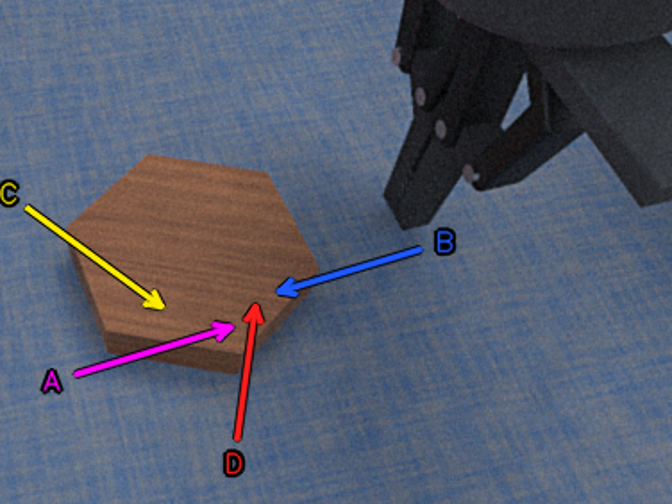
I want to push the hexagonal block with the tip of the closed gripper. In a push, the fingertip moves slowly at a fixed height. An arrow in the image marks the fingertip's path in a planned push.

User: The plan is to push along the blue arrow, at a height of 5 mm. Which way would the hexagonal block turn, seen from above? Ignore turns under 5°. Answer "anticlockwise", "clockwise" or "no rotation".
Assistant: clockwise
